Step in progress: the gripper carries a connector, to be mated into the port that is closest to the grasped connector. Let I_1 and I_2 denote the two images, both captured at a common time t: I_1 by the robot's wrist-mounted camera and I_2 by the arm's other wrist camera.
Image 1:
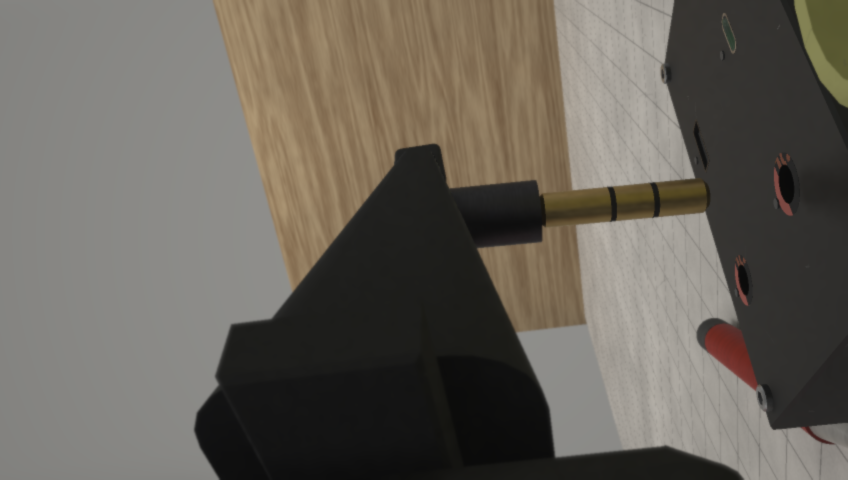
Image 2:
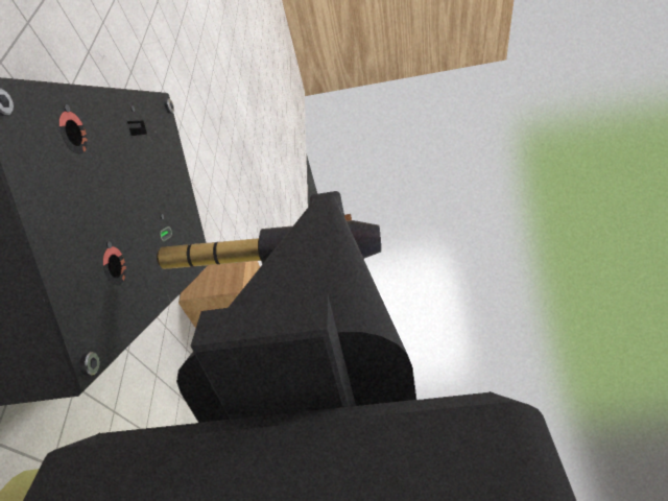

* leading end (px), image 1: (706, 194)
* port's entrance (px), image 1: (786, 184)
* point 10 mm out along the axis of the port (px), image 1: (728, 191)
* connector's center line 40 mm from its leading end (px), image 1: (483, 216)
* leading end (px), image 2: (160, 258)
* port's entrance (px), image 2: (114, 266)
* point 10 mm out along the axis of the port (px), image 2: (147, 261)
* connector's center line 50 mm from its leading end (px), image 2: (334, 242)
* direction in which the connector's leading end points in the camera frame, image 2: [-0.99, 0.09, 0.07]
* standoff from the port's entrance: 14 mm
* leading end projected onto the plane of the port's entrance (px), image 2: (114, 265)
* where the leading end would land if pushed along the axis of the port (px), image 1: (785, 184)
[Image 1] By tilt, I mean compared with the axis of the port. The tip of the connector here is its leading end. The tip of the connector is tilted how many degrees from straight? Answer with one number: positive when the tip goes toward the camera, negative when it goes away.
-2.8°
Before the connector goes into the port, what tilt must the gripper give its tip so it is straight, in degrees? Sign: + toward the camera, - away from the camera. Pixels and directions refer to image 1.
+2.8°
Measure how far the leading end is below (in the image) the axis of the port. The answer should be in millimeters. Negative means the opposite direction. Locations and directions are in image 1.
0
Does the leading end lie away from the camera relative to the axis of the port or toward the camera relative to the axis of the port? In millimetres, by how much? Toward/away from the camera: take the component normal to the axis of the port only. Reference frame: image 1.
0 mm
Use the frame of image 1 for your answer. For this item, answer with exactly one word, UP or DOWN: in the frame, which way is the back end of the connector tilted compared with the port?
UP
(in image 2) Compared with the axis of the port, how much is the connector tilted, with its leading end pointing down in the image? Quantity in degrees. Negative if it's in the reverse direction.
-3.4
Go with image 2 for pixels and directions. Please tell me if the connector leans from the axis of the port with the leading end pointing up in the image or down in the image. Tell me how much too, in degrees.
up, 3.4 degrees
